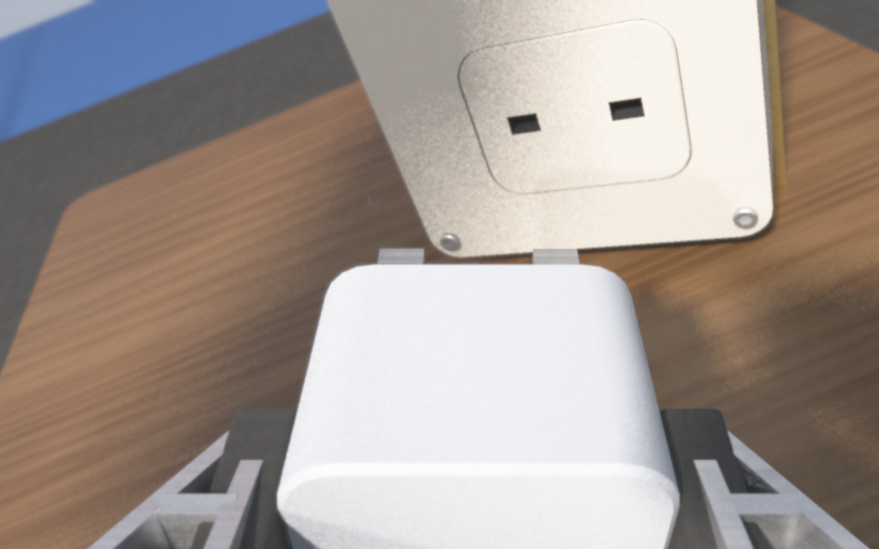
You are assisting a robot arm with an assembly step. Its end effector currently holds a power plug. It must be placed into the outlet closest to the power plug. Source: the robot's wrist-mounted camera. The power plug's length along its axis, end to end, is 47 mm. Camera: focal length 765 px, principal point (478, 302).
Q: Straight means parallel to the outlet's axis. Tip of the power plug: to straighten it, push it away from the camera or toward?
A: Toward

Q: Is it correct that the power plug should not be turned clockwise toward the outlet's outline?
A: Yes

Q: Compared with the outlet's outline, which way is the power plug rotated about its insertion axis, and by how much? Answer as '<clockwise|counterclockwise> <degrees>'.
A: clockwise 17

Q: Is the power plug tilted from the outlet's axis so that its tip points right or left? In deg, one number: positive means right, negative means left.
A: -13

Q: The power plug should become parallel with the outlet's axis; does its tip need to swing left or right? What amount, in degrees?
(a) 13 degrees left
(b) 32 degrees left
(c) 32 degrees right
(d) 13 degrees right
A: d

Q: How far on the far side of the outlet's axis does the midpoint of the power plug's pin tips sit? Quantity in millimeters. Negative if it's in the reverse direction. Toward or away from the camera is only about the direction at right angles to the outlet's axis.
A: -9.2

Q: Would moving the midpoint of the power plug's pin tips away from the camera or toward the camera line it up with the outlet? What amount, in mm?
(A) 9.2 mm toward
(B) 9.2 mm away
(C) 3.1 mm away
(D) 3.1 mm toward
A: B
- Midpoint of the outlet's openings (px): (573, 117)
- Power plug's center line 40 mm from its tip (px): (478, 483)
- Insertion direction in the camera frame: [0.26, -0.68, 0.68]
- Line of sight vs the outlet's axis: 32 degrees
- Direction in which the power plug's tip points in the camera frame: [0.00, -0.64, 0.77]
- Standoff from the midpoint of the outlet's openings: 59.2 mm
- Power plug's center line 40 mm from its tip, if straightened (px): (382, 491)
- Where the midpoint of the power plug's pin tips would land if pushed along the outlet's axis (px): (556, 67)
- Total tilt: 16 degrees
